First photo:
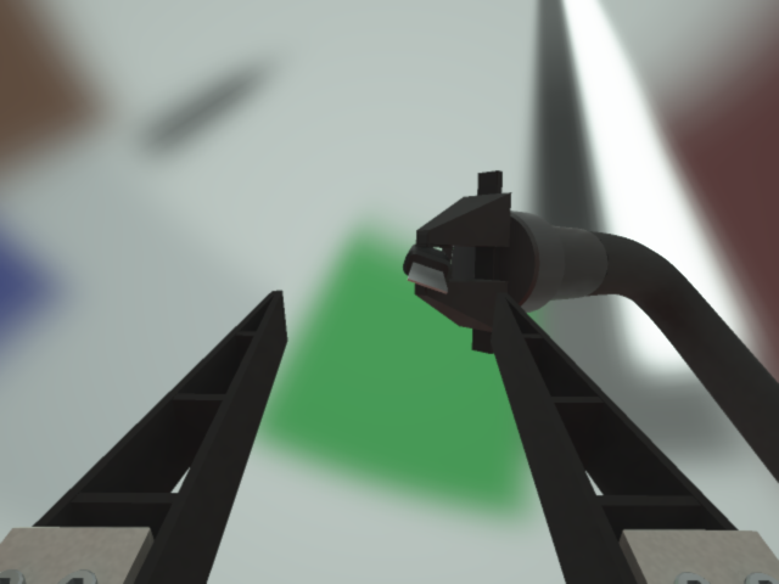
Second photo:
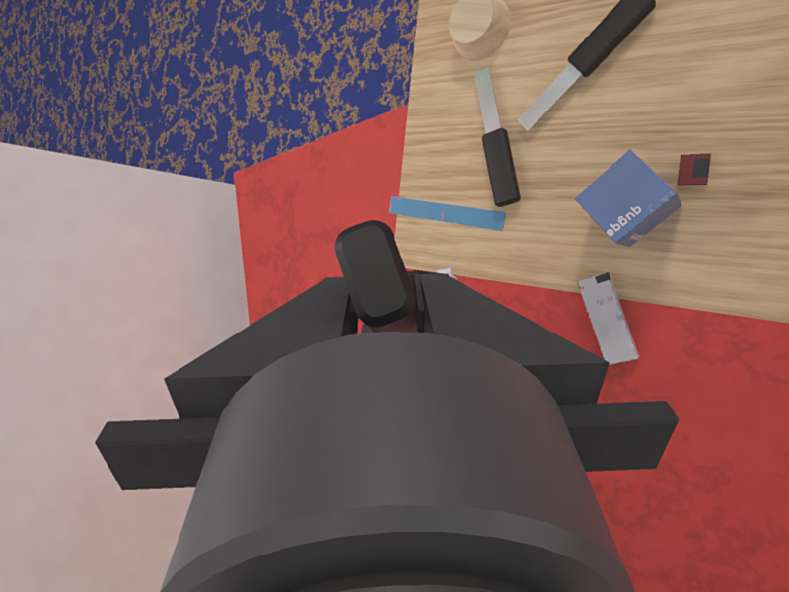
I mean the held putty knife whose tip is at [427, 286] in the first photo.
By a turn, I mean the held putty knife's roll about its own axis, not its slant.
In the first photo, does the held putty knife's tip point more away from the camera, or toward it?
Toward
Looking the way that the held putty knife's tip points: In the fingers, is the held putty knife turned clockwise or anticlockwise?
Anticlockwise
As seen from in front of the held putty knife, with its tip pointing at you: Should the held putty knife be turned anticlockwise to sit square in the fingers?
Yes
